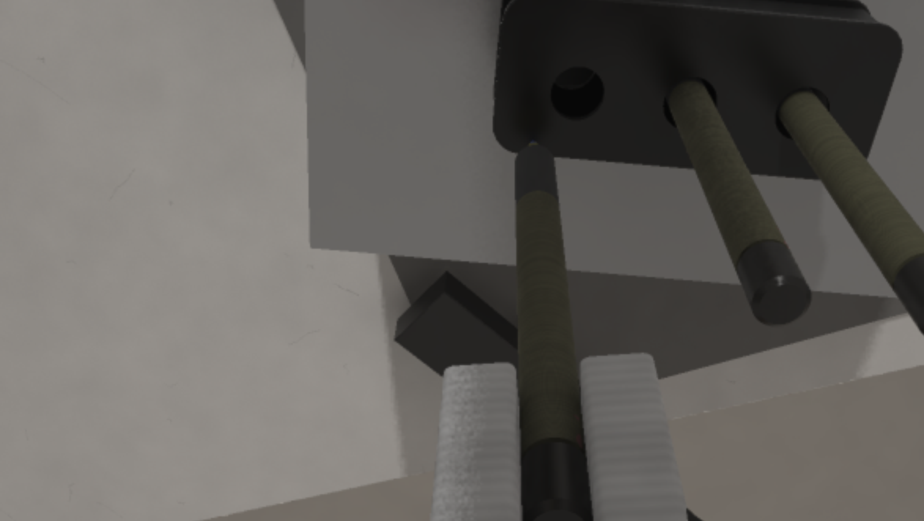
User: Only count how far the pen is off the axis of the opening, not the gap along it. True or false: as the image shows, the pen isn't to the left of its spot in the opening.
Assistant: False

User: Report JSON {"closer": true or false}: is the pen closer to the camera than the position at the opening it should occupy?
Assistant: {"closer": false}

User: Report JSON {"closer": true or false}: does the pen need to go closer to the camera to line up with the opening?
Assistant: {"closer": true}

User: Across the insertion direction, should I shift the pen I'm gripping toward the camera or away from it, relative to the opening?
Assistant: I should shift it toward the camera.
